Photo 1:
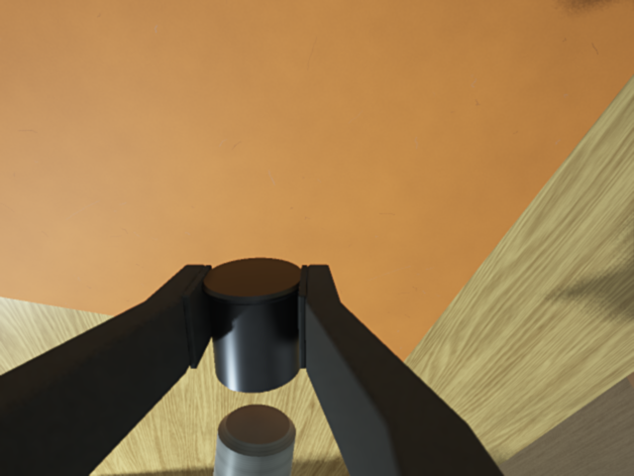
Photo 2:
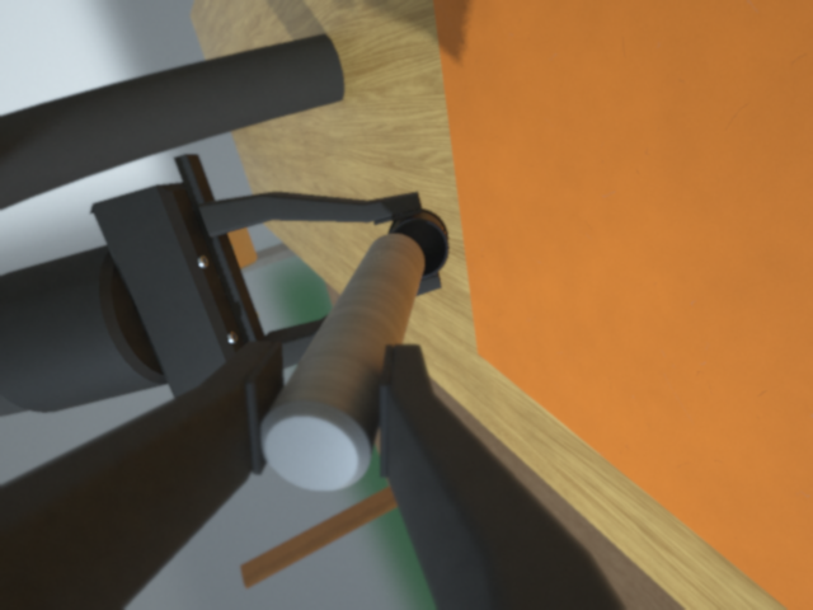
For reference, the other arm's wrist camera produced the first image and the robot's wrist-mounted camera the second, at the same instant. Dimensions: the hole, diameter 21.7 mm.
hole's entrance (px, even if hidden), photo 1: [258, 365]
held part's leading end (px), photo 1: [258, 422]
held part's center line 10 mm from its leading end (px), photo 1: [254, 455]
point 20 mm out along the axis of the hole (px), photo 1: [261, 421]
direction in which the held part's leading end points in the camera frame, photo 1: [0.12, -0.98, -0.16]
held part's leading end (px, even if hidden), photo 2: [396, 259]
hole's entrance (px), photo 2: [418, 249]
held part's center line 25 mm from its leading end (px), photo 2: [384, 286]
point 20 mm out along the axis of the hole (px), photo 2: [419, 259]
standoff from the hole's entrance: 12.2 mm
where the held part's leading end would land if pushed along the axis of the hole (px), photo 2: [397, 253]
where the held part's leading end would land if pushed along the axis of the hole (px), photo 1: [256, 385]
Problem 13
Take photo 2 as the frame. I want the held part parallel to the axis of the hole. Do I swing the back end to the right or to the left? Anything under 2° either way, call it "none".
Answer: right
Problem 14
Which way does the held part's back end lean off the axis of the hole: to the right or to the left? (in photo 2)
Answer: left
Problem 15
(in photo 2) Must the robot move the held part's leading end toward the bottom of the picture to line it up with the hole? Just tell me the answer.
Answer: no
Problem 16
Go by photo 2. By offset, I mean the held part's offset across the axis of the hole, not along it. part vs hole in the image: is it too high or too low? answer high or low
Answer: low
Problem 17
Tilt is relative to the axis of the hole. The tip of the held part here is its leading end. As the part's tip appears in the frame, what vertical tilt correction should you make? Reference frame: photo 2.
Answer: Tip tilted down
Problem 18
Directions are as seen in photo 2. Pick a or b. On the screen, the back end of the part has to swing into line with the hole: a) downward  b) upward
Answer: b
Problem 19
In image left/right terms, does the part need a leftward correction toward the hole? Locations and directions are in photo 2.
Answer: No
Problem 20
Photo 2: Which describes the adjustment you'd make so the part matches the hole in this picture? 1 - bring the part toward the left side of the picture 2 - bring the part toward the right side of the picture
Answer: 2
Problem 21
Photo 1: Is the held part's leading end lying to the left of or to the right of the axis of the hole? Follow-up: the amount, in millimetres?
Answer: 1.0 mm left
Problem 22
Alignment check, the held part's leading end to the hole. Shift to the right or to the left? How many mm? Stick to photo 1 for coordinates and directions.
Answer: 1.0 mm right
